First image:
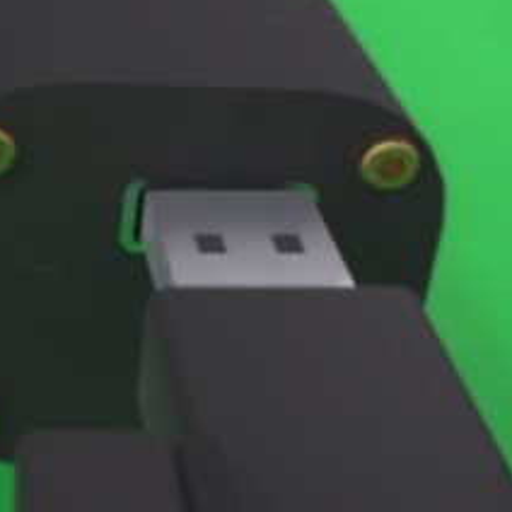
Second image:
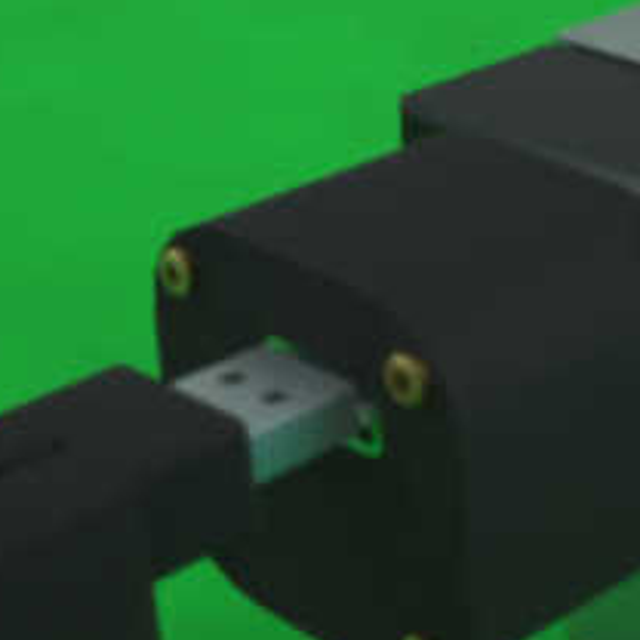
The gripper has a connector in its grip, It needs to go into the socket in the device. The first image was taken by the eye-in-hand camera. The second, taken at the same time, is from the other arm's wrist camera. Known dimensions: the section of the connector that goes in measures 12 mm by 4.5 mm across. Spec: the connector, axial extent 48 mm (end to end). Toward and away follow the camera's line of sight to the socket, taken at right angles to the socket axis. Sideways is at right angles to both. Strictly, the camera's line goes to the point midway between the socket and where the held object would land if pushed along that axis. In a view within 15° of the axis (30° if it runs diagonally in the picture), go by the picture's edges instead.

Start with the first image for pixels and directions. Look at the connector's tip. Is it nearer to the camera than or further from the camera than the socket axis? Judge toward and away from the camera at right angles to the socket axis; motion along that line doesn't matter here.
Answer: Nearer
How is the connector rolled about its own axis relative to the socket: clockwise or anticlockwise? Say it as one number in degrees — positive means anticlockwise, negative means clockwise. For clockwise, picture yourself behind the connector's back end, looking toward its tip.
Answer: 2
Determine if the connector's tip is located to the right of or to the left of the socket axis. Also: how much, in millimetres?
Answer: 0.5 mm right
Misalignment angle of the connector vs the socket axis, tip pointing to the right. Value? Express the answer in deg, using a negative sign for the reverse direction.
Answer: 0
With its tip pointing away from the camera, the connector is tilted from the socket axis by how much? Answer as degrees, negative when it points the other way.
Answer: -1
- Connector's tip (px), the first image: [224, 213]
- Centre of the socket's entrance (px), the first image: [217, 217]
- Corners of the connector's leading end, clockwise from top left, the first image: [144, 188], [309, 188], [302, 238], [140, 238]
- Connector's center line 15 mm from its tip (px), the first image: [287, 380]
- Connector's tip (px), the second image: [312, 387]
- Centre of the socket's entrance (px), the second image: [322, 396]
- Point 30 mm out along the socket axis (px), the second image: [0, 542]
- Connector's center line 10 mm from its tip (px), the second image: [212, 433]
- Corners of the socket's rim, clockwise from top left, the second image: [272, 345], [371, 393], [374, 447], [276, 398]
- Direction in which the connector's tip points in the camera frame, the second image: [0.68, -0.31, 0.67]
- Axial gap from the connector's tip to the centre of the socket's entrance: 1.0 mm
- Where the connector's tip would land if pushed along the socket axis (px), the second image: [322, 383]
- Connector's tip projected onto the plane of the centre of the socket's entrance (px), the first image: [220, 204]
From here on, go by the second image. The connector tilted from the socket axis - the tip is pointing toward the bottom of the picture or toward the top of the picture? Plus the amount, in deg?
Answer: 0°
